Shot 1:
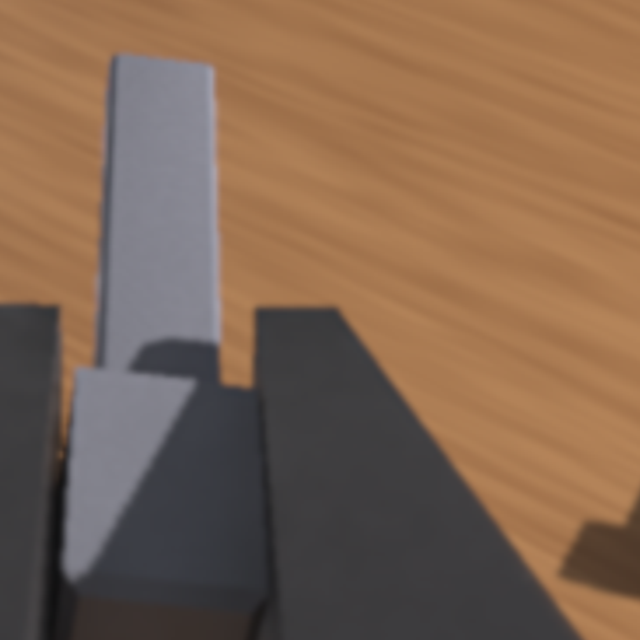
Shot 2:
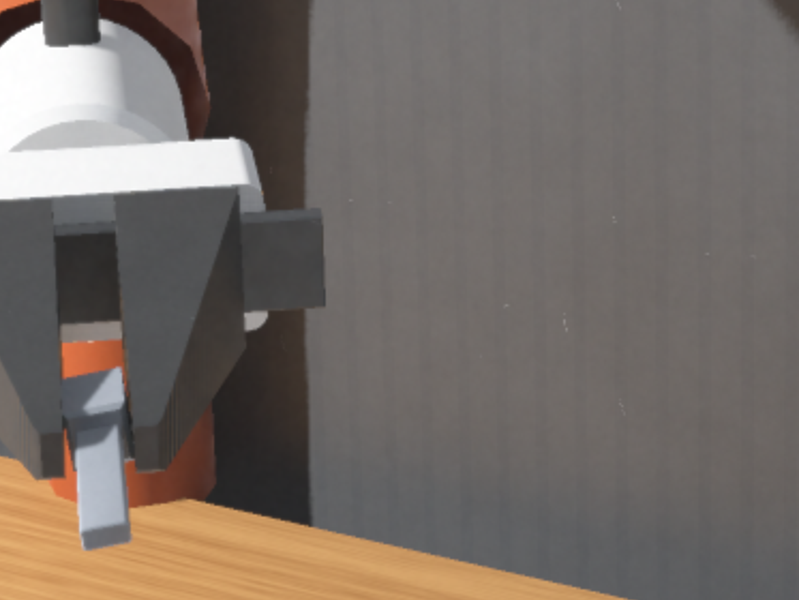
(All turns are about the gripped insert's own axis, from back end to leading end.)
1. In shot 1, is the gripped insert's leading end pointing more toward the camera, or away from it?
Away
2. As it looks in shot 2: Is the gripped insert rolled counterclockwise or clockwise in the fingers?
Counterclockwise
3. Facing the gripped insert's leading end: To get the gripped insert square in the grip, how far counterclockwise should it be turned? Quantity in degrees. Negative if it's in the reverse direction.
-8
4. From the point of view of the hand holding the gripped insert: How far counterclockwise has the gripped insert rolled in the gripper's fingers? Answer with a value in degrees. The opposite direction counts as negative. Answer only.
-8
